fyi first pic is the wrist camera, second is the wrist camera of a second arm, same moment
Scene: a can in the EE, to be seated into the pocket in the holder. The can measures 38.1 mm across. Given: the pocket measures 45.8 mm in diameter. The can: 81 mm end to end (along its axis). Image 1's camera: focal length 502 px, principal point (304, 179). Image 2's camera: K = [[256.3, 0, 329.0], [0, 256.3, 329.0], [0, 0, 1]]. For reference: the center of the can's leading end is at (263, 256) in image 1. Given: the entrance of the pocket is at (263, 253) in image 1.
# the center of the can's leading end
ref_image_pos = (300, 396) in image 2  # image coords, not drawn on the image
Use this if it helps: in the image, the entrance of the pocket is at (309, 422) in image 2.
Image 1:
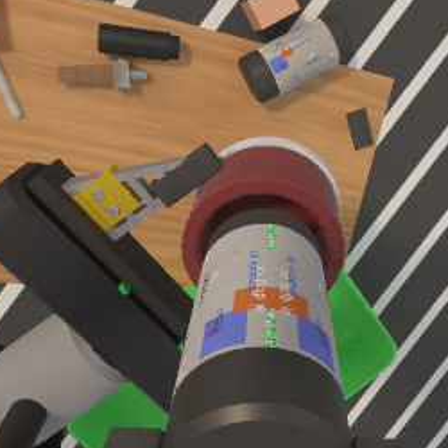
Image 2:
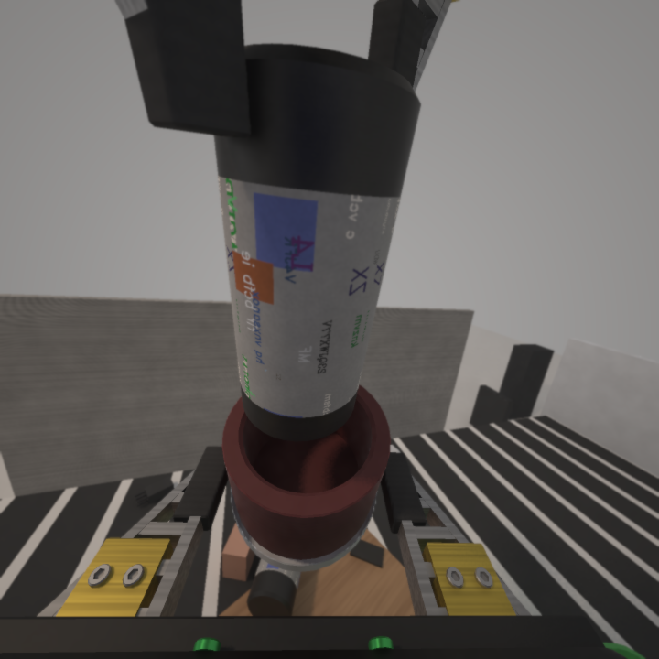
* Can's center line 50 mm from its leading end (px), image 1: (260, 365)
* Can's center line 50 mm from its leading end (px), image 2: (308, 252)

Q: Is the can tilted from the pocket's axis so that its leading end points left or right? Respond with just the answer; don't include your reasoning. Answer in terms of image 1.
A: Left

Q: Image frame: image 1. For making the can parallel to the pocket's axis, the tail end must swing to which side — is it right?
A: No

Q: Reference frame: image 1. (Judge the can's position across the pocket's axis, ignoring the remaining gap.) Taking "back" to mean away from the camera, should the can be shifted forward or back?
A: back
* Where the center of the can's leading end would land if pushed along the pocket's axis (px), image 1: (265, 241)
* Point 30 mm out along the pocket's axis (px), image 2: (313, 358)
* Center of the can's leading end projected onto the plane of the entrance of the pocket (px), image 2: (299, 414)
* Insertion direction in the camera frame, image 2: [-0.08, 0.83, 0.55]
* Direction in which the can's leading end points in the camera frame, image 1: [-0.06, -0.40, 0.92]

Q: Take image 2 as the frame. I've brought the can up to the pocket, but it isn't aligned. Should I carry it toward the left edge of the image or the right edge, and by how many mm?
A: The right edge, 3.6 mm

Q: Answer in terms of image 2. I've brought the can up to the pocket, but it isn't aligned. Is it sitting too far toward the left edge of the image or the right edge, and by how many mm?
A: The left edge, 3.6 mm

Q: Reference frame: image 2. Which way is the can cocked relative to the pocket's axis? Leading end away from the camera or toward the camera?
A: Toward
